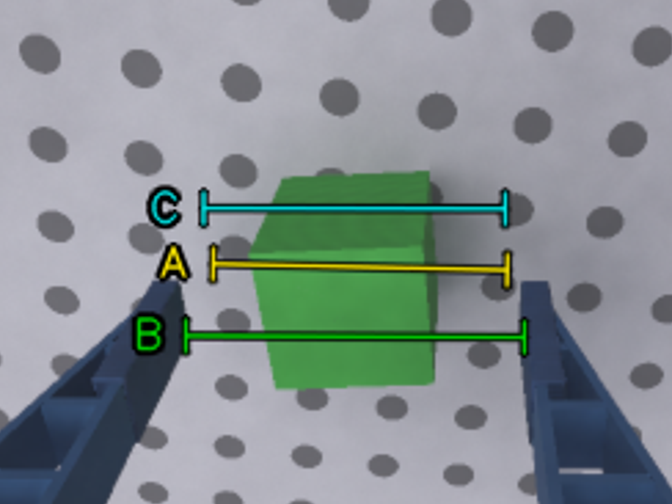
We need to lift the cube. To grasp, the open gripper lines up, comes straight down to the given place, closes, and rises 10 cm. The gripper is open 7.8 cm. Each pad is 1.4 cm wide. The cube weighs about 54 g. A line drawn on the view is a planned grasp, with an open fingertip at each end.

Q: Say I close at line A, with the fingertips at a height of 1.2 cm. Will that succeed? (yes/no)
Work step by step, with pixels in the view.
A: Open fingertips: [213, 263] and [507, 270]
Way in: clear.
The fingers overlap it by 2.7 cm from their tips.
Width at the pads: 4.0 cm
Once gripped, the pads press on it head-on.
Weight: about 54 g
Center of mass: [355, 276], 0.2 cm horizontally from the middle of where it's gripped
The pads can hold that.
Answer: yes
